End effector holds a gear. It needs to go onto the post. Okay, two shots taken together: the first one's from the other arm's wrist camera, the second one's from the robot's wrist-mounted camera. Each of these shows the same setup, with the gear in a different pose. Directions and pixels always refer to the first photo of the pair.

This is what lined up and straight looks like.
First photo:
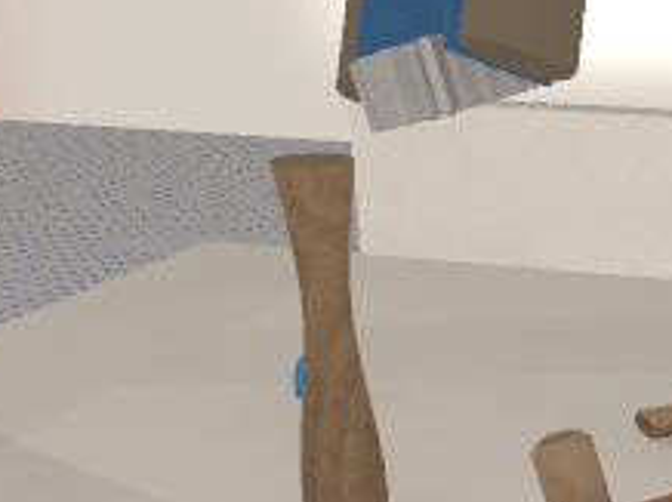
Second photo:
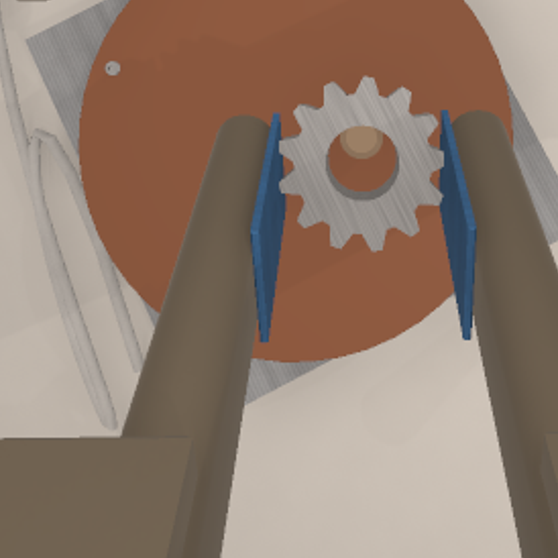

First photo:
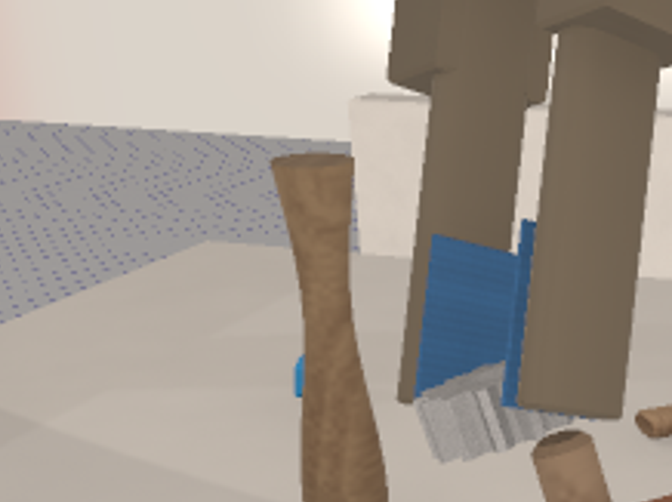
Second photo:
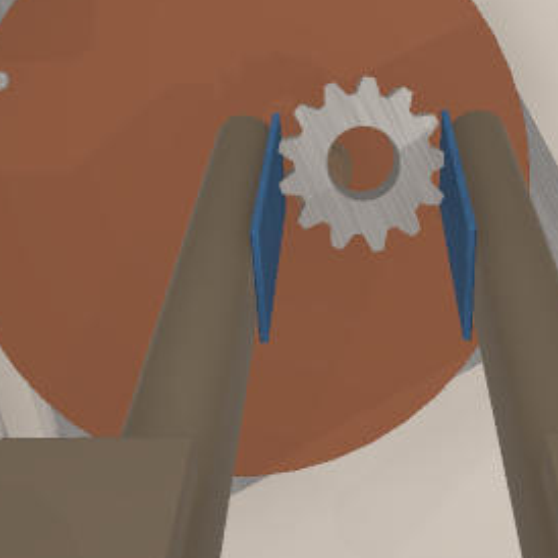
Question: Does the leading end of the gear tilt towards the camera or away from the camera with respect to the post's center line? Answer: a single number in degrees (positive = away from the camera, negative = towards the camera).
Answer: -3
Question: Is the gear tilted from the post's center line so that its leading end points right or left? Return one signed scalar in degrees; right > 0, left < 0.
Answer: 2
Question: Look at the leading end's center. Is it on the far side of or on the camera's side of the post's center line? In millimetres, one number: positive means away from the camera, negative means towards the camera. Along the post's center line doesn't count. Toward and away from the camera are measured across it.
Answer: 4.6
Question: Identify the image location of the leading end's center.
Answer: (510, 432)
